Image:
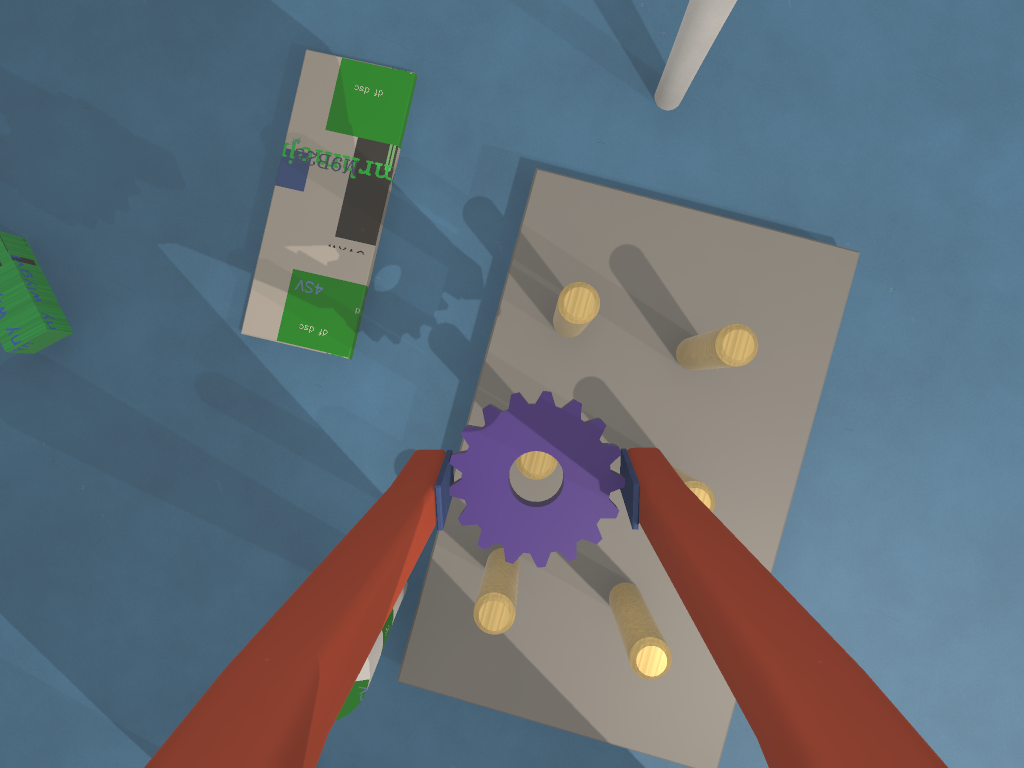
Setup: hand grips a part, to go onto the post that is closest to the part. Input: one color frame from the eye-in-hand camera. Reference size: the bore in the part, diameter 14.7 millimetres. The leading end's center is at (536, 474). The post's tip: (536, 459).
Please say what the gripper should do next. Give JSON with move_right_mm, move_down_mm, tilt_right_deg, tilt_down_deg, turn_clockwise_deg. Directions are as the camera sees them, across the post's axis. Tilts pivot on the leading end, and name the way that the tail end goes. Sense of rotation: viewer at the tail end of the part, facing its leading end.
{"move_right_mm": 0.2, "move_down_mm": -0.3, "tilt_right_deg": 0, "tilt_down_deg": 0, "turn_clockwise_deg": 0}
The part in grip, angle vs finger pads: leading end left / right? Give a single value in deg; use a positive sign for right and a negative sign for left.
0
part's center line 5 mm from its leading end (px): (536, 477)
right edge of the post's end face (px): (551, 459)
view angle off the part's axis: 9°
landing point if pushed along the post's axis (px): (536, 460)
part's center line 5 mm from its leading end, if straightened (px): (536, 477)
